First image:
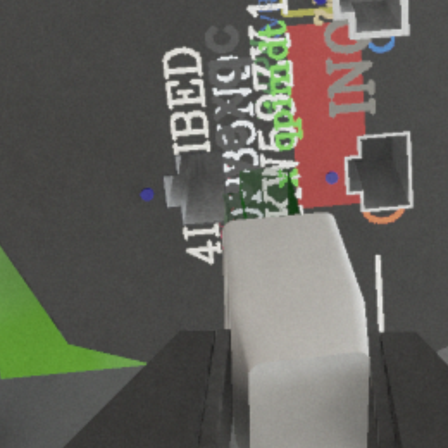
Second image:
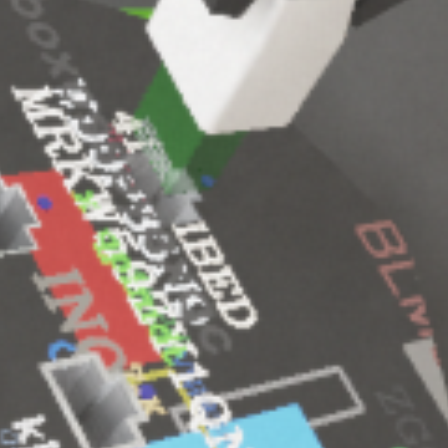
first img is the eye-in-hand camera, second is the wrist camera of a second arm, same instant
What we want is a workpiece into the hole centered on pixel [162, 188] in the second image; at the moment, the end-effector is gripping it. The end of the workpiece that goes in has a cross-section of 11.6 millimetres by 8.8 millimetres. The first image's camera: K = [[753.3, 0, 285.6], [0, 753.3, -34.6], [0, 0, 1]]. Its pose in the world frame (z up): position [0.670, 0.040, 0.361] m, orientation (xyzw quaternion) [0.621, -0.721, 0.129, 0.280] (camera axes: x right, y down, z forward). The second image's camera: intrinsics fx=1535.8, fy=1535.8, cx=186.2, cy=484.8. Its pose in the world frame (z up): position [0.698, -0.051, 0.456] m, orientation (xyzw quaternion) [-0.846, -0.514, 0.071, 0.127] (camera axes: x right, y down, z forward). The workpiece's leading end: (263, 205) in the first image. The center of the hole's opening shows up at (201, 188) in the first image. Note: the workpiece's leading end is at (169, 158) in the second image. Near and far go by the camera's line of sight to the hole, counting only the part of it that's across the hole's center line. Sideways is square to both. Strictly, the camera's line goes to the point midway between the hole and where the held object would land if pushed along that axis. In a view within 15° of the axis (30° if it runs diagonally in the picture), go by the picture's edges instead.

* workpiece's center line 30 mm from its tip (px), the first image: (299, 375)
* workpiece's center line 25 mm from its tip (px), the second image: (251, 17)
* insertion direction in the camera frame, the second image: [-0.48, 0.48, 0.74]
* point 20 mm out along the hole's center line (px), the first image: (192, 269)
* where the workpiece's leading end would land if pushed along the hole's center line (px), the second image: (121, 222)
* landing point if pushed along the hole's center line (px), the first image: (262, 157)
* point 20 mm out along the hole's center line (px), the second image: (234, 92)

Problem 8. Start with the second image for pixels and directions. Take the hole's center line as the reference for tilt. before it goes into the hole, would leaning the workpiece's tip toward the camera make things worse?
no

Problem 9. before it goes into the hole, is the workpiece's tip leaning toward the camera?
no

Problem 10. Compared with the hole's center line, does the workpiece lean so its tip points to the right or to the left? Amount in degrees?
right, 4°

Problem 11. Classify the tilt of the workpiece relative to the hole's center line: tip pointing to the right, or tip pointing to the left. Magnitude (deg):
right, 4°

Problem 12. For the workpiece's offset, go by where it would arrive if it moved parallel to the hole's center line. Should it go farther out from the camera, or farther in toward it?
Farther out from the camera, 11 mm.

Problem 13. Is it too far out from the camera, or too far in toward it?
Too far in toward the camera, 11 mm.

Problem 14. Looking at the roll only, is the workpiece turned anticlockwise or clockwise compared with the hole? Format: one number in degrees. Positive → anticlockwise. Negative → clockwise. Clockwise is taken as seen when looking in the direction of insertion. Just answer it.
-4

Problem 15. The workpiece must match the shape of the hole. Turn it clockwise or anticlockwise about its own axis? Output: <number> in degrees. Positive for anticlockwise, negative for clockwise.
4
